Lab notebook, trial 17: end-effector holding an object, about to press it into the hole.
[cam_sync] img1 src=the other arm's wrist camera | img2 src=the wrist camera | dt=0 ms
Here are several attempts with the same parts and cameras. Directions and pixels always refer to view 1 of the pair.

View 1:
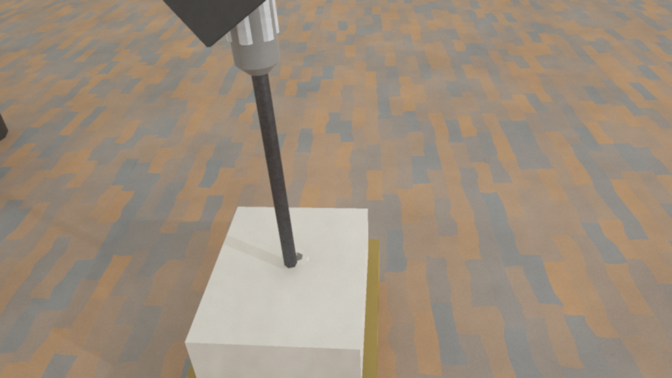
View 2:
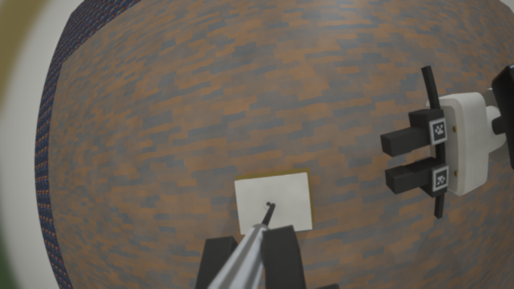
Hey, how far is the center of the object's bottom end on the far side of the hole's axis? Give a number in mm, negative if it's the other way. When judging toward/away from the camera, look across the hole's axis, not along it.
-4
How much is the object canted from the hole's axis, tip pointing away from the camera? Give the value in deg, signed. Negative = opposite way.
0
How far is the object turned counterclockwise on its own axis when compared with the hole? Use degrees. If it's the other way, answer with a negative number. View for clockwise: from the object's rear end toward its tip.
-13
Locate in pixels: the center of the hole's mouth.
x=296, y=256
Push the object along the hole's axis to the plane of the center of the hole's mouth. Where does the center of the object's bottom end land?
x=290, y=264
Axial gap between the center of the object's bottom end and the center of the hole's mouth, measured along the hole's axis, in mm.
0 mm

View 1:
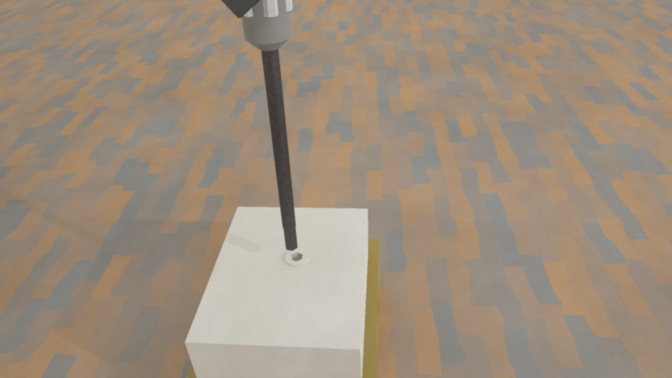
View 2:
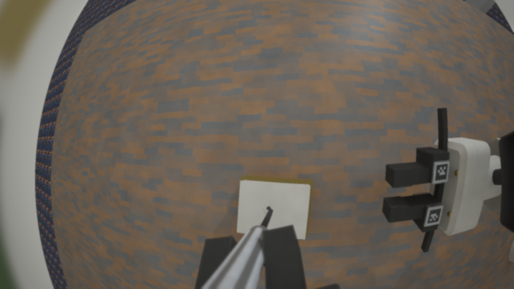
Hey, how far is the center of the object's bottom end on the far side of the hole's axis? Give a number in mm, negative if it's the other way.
-3
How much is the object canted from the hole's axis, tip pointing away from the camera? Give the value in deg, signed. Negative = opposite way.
1
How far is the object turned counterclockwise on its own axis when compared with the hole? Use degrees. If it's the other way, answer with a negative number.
18
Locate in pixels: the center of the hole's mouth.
x=296, y=256
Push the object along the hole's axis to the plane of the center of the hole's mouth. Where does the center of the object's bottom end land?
x=293, y=262
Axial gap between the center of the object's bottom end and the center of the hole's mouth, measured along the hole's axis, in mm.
7 mm

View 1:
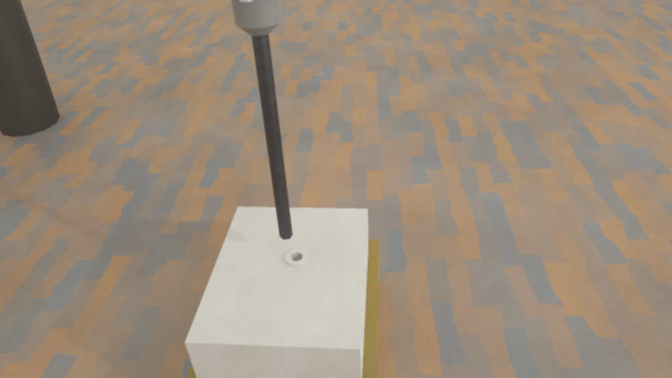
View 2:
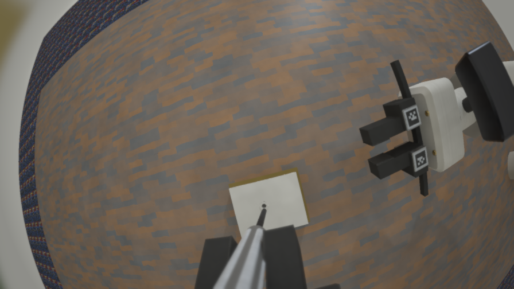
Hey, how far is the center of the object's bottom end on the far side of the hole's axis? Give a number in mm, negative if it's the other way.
1
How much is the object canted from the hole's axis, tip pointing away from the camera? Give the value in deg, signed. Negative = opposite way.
0
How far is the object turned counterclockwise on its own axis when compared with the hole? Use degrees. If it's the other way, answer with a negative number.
-18
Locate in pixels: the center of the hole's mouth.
x=296, y=256
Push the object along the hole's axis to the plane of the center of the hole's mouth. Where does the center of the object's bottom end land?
x=288, y=256
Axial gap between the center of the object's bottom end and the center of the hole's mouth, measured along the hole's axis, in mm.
10 mm

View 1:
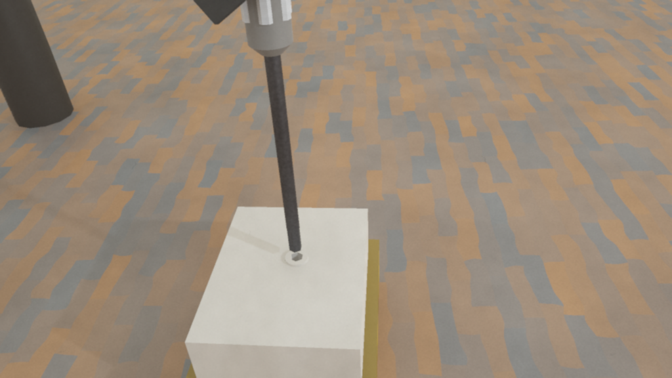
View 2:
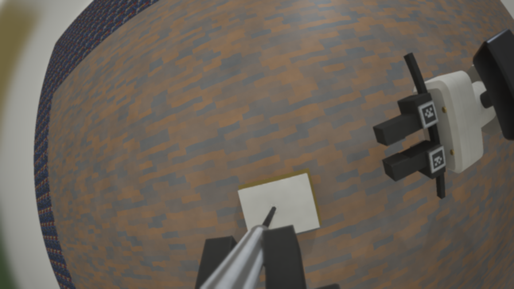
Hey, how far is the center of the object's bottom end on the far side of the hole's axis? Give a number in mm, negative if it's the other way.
0
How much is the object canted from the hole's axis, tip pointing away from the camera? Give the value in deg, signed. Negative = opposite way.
0
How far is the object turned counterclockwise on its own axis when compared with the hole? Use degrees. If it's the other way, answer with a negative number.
0
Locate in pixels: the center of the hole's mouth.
x=296, y=256
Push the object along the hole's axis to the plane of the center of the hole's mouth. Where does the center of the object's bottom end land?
x=296, y=256
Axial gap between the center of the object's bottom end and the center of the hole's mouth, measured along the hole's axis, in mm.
4 mm

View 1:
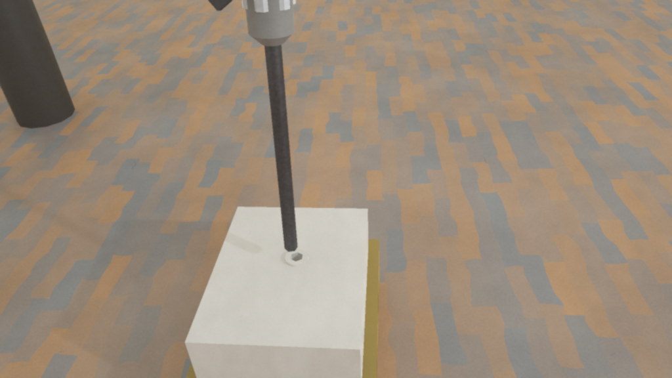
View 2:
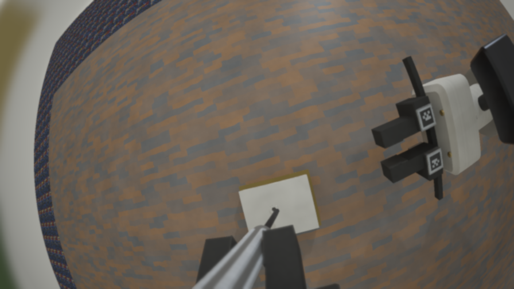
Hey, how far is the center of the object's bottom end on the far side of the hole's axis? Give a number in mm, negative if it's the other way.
-3
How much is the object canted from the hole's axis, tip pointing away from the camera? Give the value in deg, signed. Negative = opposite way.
-1
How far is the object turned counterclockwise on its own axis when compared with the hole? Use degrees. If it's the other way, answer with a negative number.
-15
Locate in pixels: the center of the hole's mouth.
x=296, y=256
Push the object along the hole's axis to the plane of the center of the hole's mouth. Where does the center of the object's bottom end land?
x=293, y=263
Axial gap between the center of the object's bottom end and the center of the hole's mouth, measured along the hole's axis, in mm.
7 mm

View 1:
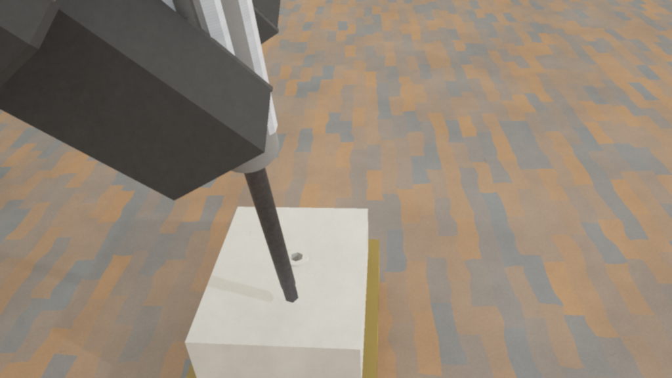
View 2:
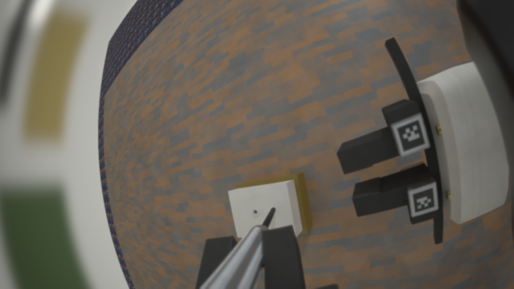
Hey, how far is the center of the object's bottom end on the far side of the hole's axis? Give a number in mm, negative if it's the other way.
-23
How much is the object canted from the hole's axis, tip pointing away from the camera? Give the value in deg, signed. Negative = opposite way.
20
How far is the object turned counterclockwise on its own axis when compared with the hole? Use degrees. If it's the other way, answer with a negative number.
17
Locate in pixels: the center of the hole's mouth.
x=296, y=256
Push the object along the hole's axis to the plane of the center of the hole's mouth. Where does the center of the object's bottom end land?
x=292, y=305
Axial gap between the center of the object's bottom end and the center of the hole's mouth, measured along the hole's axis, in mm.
4 mm
